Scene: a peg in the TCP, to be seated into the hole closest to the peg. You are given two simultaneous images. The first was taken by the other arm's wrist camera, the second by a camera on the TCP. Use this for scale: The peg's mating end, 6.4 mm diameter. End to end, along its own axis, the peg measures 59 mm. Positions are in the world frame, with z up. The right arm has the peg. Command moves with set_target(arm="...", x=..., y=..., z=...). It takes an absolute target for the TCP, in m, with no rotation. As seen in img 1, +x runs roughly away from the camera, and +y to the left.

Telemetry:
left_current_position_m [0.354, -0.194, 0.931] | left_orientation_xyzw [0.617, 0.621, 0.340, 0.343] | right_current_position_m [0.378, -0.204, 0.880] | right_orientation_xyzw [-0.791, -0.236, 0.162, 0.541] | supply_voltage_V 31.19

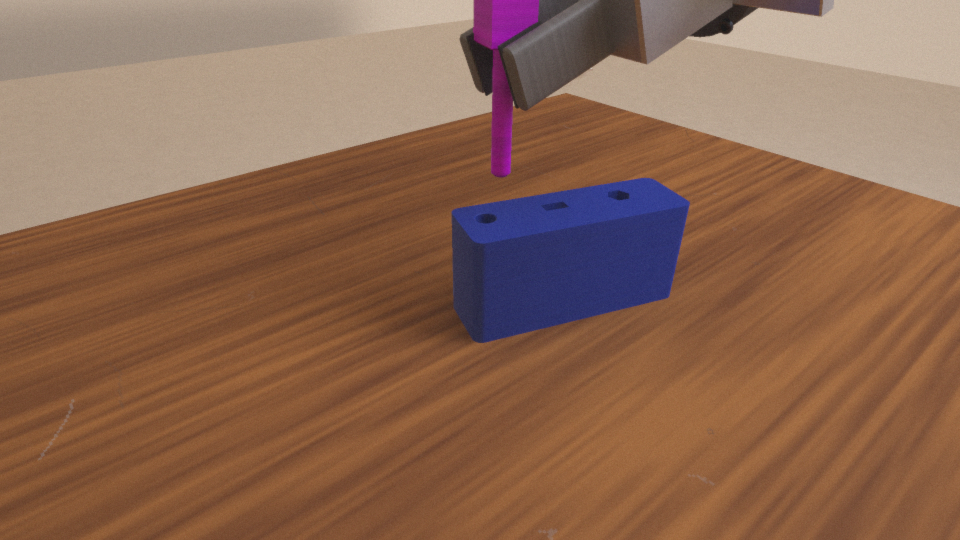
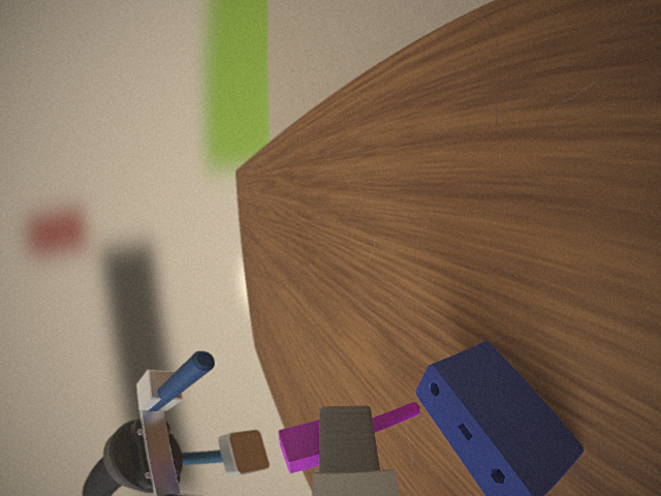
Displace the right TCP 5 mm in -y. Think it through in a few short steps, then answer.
Now at [0.378, -0.204, 0.880]
Move by [0.000, -0.005, 0.000]
x: 0.378 + 0.000 = 0.378
y: -0.204 - 0.005 = -0.209
z: 0.880 + 0.000 = 0.880
Answer: set_target(arm="right", x=0.378, y=-0.209, z=0.880)
